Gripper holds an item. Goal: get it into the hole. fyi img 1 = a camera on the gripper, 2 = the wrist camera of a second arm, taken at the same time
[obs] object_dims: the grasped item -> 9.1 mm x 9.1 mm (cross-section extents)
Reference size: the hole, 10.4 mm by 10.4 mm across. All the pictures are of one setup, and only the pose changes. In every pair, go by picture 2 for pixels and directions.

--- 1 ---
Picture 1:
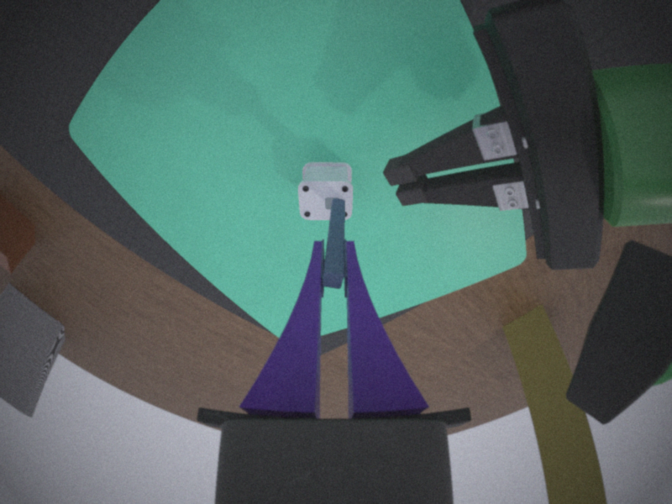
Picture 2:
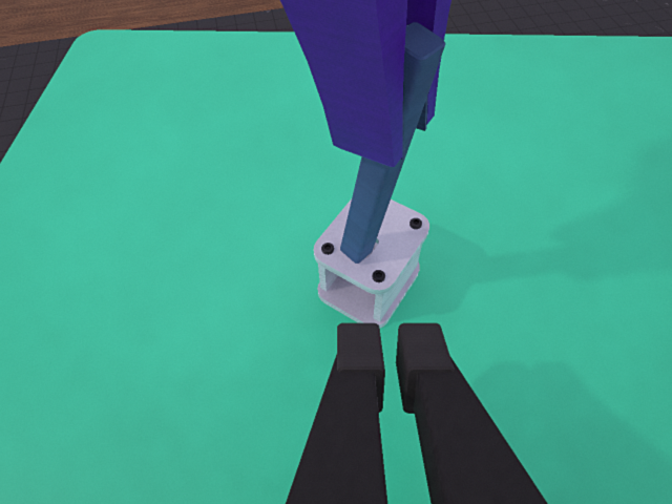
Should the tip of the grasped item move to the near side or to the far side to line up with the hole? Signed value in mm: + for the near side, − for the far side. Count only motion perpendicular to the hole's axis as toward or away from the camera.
-3.6

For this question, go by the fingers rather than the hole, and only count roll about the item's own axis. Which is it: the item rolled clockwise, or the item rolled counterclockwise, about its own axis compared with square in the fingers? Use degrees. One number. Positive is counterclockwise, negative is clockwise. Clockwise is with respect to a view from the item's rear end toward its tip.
-10

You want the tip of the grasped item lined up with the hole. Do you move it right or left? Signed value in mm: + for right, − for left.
1.8

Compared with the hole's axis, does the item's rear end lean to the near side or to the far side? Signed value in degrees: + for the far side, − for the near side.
-3

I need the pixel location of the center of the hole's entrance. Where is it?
[361, 243]

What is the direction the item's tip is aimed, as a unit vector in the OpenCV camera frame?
[-0.11, 0.50, 0.86]

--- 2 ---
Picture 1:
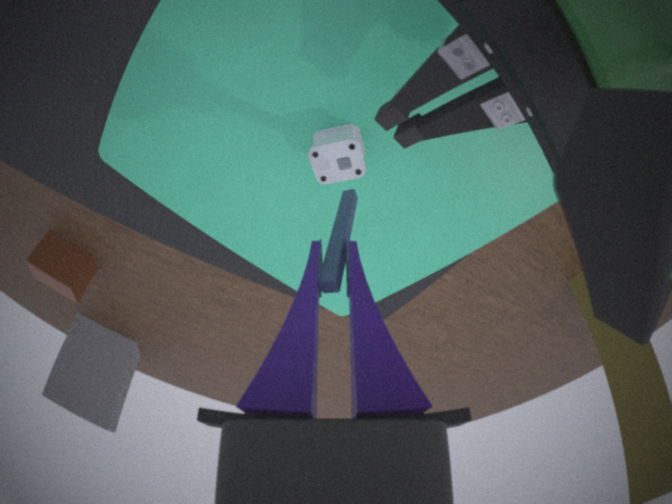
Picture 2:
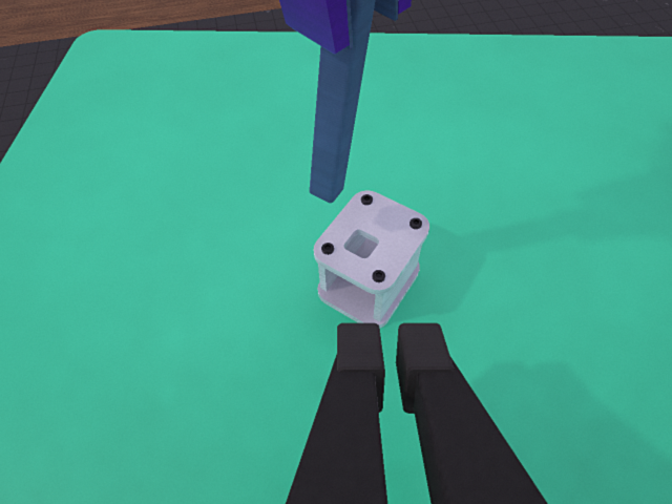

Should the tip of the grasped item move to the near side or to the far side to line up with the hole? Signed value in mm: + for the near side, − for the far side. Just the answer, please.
5.4

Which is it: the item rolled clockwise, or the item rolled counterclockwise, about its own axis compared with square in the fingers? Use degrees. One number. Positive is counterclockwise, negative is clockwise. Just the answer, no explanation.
18

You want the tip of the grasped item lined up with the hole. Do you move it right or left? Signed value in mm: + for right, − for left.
11.9

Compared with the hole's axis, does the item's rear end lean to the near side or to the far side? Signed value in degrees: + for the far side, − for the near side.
1

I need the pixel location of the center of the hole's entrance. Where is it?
[361, 243]

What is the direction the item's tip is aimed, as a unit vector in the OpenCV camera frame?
[-0.10, 0.56, 0.82]

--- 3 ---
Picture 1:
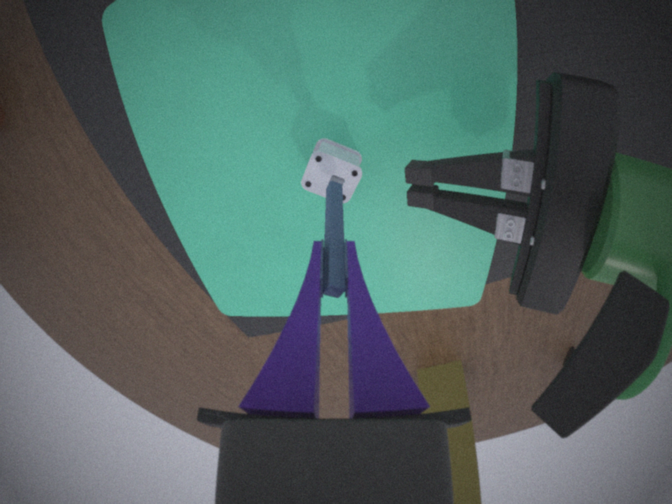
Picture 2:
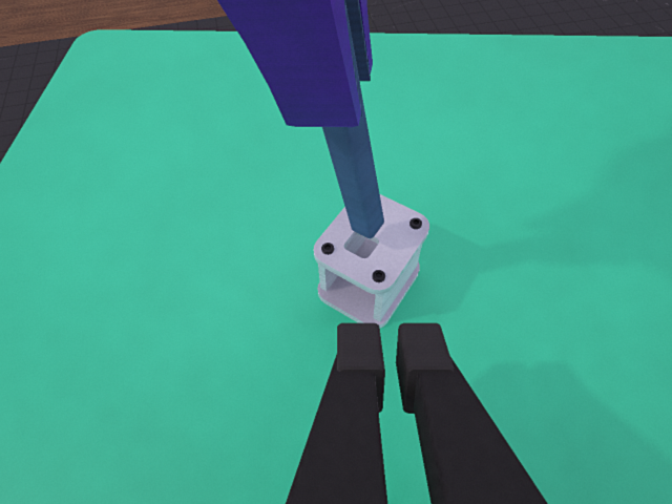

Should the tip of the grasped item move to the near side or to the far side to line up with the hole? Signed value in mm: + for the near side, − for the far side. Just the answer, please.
0.6

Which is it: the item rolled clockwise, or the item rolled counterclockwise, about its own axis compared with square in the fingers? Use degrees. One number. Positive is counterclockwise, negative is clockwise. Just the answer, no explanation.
-24

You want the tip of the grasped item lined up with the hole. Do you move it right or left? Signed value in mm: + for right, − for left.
-1.9

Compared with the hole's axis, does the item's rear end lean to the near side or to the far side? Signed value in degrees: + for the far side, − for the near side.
-3

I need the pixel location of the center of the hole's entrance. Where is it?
[361, 243]

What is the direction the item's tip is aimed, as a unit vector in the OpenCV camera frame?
[0.19, 0.51, 0.84]

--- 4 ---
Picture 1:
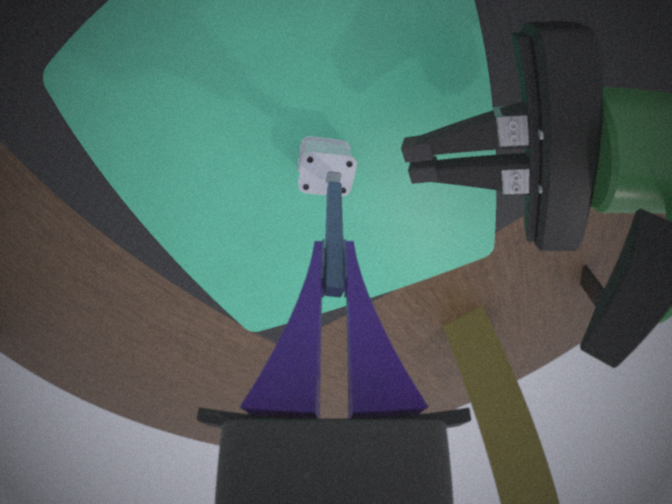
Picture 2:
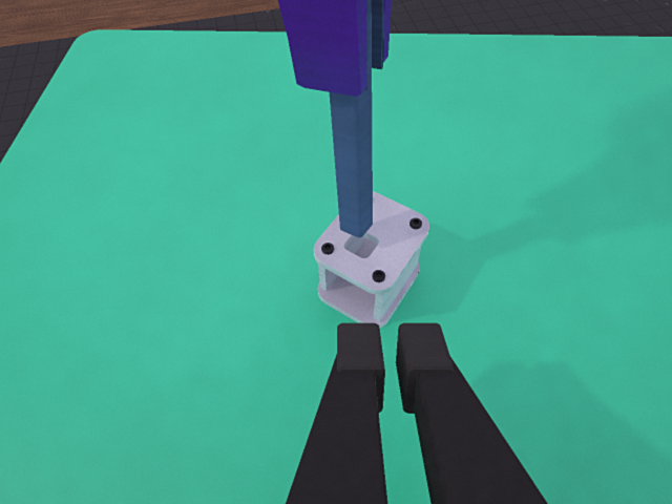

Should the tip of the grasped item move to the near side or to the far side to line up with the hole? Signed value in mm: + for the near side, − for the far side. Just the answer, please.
1.4

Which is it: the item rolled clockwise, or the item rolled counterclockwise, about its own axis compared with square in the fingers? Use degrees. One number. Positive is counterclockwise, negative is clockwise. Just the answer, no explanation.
-10

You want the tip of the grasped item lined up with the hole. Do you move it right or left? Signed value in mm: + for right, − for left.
2.0

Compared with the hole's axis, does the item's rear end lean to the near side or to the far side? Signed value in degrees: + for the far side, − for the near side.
8

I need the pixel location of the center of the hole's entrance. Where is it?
[361, 243]

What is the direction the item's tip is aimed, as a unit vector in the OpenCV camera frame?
[0.06, 0.67, 0.74]
